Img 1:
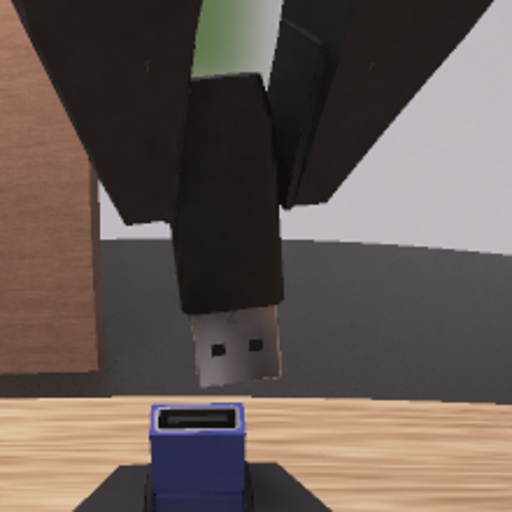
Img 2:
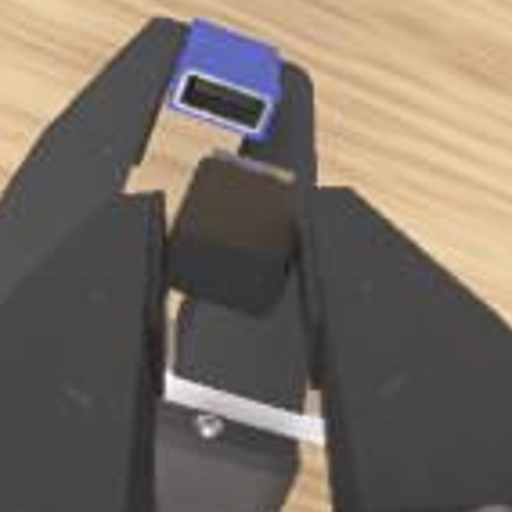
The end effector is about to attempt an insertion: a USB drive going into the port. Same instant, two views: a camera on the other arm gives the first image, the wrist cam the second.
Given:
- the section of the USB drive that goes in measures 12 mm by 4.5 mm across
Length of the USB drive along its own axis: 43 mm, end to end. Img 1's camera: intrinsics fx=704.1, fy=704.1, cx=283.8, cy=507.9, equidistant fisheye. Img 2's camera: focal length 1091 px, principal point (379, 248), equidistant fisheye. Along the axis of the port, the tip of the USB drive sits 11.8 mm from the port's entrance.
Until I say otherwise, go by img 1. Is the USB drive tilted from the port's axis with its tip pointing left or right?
right
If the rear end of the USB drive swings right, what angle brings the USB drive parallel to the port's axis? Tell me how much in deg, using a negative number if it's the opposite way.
7
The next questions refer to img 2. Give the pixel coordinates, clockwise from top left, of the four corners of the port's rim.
(189, 72), (268, 101), (255, 130), (177, 102)
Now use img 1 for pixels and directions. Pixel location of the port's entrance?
(197, 418)
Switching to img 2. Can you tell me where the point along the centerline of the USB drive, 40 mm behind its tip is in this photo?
(226, 266)
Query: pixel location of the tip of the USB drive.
(249, 173)
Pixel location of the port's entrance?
(222, 101)
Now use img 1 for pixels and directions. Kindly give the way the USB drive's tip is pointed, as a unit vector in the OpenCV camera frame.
[0.05, 0.78, 0.63]
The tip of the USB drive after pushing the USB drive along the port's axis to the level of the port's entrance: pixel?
(236, 436)
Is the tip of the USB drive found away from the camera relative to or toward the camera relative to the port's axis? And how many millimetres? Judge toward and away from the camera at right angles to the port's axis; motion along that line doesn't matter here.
toward, 4.3 mm
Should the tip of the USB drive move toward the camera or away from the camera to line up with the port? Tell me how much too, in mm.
away, 4.3 mm
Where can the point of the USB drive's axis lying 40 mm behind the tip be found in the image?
(212, 99)
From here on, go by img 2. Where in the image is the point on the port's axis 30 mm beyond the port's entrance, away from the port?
(214, 188)
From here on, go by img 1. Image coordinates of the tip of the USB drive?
(239, 376)
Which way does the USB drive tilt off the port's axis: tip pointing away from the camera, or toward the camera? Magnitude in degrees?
toward, 9 degrees
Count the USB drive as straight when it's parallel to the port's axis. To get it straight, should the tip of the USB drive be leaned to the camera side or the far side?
Lean it 9° to the far side.
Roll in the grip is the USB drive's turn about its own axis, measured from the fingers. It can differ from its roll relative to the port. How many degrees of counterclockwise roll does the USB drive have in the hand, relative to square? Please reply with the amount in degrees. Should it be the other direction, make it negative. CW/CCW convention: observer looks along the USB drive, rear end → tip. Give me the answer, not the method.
-19
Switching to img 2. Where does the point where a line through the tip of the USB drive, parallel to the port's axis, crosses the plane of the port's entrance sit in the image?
(250, 141)
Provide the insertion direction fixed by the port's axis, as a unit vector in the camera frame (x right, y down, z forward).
[-0.09, -0.48, 0.87]
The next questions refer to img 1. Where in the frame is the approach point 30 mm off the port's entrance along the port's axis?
(196, 251)
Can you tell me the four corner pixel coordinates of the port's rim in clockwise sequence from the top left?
(159, 409), (235, 408), (236, 428), (158, 429)
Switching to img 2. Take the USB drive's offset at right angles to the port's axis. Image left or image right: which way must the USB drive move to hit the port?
Image left
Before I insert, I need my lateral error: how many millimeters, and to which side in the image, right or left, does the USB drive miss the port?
4.5 mm, right
